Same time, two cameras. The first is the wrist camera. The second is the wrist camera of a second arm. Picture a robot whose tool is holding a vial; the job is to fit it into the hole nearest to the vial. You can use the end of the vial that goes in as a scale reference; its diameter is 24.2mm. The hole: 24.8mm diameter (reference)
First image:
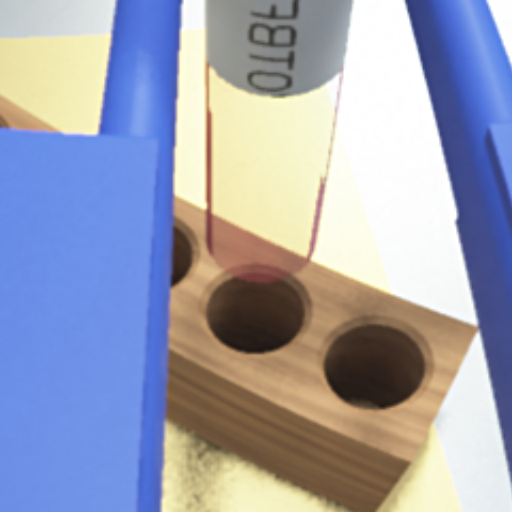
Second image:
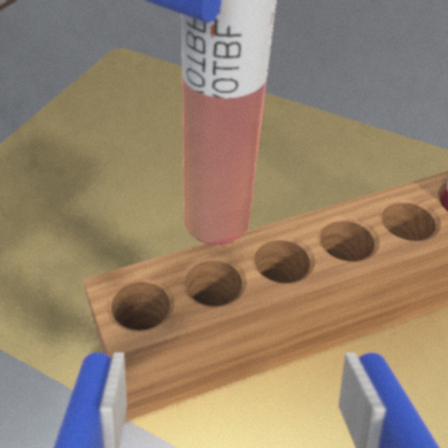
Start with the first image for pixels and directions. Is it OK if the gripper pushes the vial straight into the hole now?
Yes. It's lined up and straight, so slide it straight in.
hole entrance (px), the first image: (255, 309)
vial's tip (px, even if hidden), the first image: (261, 238)
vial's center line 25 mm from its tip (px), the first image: (266, 174)
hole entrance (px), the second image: (213, 280)
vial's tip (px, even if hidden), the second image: (216, 222)
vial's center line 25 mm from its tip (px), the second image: (219, 171)
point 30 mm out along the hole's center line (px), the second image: (216, 233)
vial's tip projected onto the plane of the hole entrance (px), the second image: (213, 280)
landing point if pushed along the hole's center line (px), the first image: (255, 309)
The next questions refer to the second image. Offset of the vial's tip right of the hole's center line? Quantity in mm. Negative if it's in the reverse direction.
-0.1
